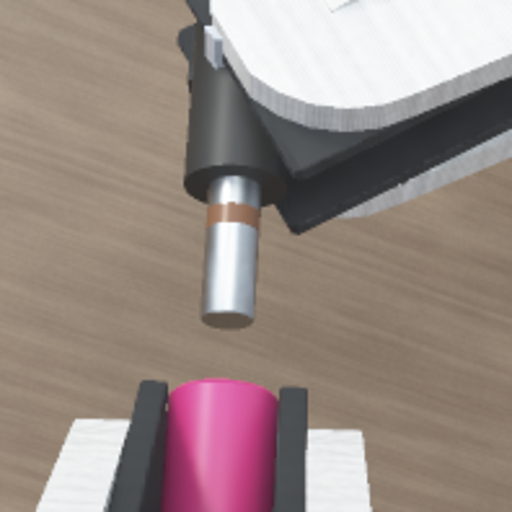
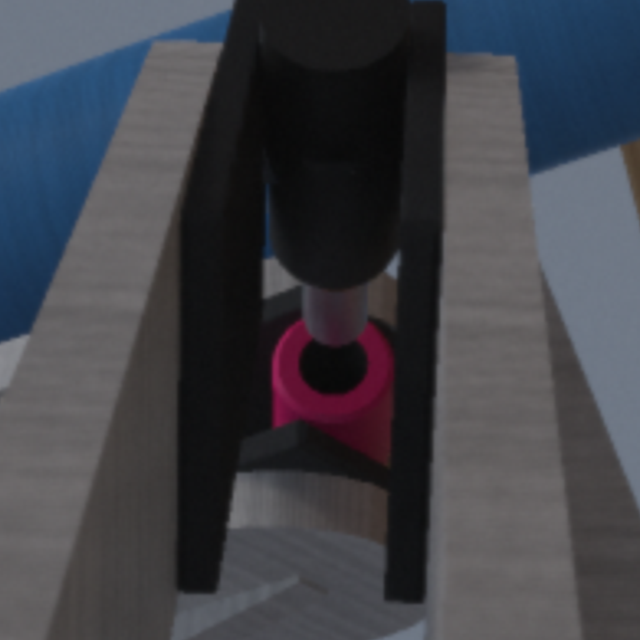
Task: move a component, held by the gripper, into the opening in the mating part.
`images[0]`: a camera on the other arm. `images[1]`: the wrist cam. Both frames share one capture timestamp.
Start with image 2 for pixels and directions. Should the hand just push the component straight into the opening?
Yes. It's lined up and straight, so guide it straight in.
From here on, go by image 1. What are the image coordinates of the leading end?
(226, 320)
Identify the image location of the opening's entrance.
(224, 395)
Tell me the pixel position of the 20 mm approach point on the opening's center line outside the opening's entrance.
(238, 160)
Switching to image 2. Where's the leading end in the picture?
(335, 318)
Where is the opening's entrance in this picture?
(333, 363)
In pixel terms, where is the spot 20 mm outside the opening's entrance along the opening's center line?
(334, 212)
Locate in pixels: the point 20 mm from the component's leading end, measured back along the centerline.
(335, 156)
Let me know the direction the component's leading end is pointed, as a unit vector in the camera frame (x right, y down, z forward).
[-0.03, 0.66, 0.75]
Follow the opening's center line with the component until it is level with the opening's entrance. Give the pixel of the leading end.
(335, 361)
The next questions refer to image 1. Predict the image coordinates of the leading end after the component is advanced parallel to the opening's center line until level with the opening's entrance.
(222, 396)
